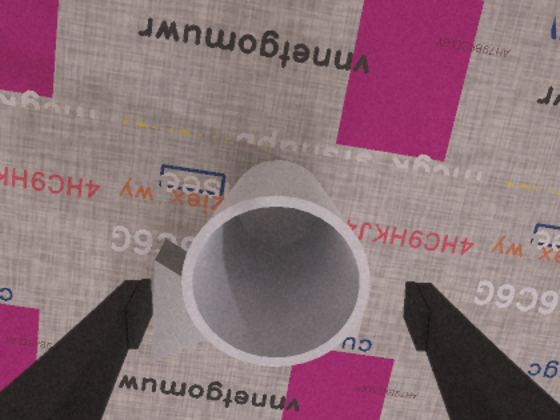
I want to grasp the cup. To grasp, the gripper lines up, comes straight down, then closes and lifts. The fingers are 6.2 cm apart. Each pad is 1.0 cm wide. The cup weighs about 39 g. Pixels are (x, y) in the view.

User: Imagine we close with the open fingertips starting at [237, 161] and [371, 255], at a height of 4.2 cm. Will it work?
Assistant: Yes
